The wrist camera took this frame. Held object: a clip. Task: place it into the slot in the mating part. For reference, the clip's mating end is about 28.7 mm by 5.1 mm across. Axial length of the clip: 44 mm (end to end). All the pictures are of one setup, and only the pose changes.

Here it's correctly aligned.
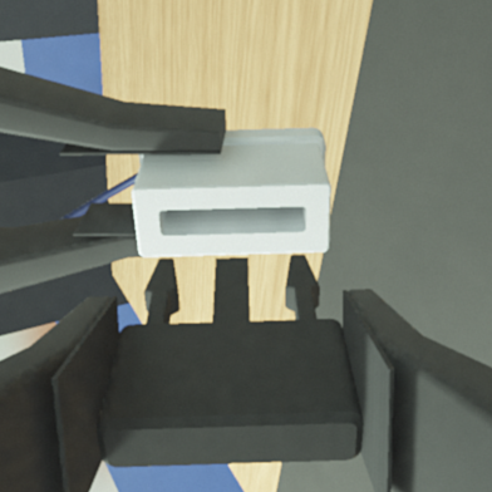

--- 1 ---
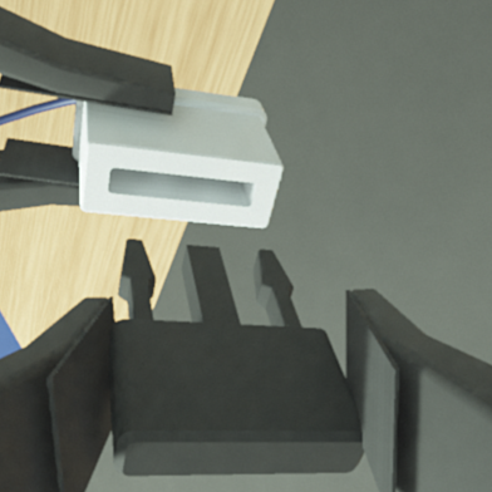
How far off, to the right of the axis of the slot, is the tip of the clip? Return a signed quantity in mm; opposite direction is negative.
0
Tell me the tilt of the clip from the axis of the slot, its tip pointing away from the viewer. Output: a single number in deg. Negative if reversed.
0
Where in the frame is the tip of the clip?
[199, 256]
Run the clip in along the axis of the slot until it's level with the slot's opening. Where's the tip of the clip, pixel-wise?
[183, 188]
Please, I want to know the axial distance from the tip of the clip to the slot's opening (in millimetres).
24 mm
